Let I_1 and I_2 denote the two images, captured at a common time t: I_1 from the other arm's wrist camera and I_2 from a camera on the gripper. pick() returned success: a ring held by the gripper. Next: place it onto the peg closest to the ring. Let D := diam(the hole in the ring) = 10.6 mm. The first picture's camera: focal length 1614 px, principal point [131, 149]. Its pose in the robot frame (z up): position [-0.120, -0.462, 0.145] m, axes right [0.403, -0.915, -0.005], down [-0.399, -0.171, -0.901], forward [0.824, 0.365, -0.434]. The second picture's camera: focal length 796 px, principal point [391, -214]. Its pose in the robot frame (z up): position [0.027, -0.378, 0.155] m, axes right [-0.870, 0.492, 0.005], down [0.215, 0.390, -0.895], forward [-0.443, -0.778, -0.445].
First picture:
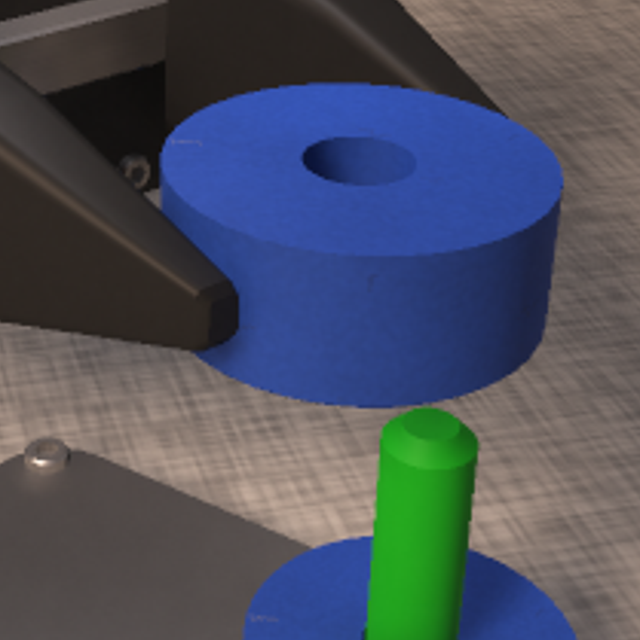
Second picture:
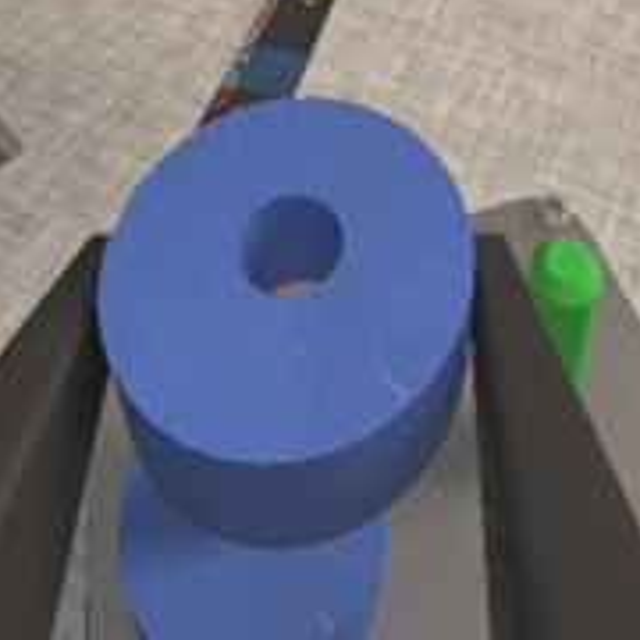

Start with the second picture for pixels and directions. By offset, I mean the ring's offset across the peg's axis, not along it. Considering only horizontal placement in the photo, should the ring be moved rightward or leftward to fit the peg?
It should be moved leftward.
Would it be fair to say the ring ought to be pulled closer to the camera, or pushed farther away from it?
pushed
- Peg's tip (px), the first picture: [430, 423]
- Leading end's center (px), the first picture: [350, 301]
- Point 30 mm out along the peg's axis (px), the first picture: [455, 158]
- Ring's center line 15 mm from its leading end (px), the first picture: [359, 161]
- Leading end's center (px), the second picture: [298, 331]
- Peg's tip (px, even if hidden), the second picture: [239, 370]
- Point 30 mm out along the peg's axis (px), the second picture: [216, 208]
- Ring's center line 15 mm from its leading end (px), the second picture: [290, 243]
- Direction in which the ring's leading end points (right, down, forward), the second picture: [0.00, 0.89, 0.45]
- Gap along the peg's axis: 15.6 mm
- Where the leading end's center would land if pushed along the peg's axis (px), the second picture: [304, 409]
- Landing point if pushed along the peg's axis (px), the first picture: [342, 434]
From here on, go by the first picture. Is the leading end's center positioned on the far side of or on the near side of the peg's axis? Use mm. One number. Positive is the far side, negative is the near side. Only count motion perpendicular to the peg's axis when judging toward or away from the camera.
-3.4
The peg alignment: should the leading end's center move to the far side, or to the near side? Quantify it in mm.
Far side, 3.4 mm
